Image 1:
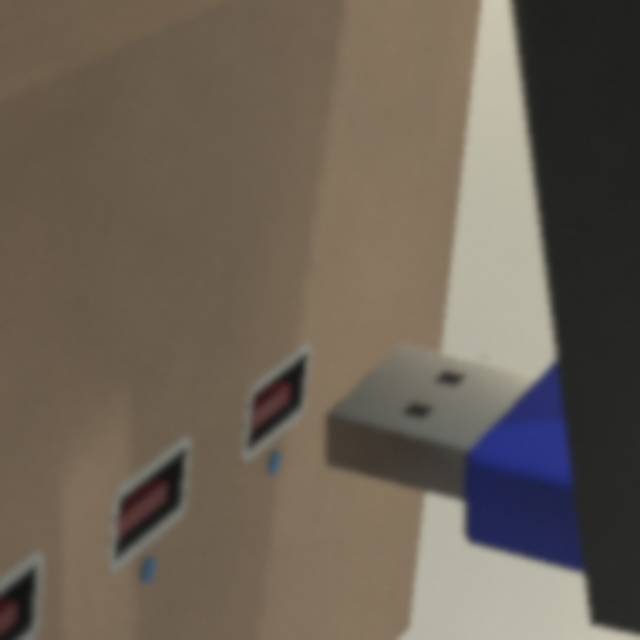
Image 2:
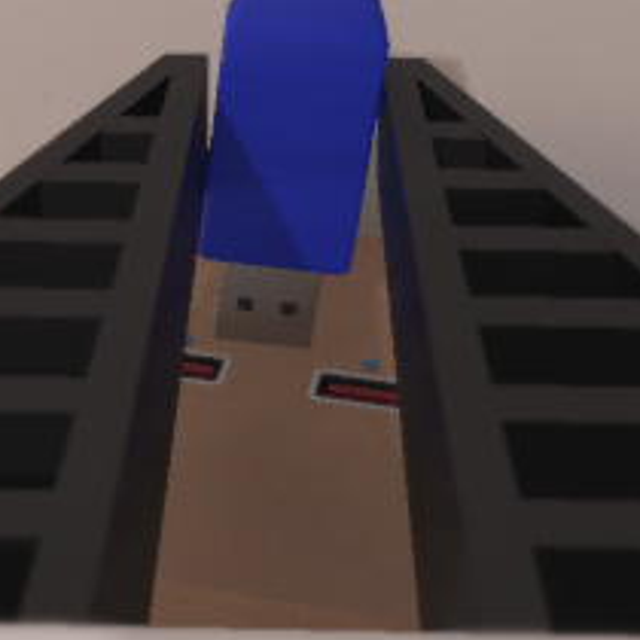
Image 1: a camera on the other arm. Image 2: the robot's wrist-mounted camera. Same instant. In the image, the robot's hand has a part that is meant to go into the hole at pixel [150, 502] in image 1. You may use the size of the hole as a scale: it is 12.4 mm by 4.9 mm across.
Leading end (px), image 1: (362, 403)
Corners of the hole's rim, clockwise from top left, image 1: (117, 498), (186, 445), (181, 506), (113, 562)
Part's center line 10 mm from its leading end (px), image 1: (488, 435)
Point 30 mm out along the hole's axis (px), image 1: (558, 596)
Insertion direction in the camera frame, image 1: [-0.88, -0.21, 0.42]
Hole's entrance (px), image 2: (364, 391)
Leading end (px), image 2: (261, 333)
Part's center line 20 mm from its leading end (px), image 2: (282, 193)
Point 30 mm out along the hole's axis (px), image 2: (373, 184)
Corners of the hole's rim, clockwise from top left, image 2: (320, 372), (414, 385), (410, 410), (313, 396)
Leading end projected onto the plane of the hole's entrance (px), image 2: (261, 407)
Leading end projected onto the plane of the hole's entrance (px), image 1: (221, 375)

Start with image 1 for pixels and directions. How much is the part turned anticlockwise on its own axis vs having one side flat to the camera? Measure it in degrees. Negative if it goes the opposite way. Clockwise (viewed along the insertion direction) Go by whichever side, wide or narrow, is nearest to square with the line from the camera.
32

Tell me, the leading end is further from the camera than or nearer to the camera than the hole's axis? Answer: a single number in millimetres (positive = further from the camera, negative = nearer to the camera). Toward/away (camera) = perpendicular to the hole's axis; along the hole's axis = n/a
9

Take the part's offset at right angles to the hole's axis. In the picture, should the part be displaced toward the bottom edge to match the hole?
Yes

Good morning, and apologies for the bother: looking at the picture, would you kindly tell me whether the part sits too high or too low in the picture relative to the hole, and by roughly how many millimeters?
Too high, by 10 mm

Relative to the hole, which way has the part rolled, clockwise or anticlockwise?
Anticlockwise

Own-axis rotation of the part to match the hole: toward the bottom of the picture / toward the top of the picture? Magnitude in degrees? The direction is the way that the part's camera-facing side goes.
11° up

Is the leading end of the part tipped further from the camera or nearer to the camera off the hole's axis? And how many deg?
6° further

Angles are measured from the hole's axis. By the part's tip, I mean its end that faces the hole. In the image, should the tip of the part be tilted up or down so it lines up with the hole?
down

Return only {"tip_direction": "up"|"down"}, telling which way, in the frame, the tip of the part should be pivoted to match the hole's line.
{"tip_direction": "down"}

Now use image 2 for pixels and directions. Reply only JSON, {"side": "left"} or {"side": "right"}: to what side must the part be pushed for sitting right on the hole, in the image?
{"side": "right"}

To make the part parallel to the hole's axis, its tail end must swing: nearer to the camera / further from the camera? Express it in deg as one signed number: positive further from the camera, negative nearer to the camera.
1
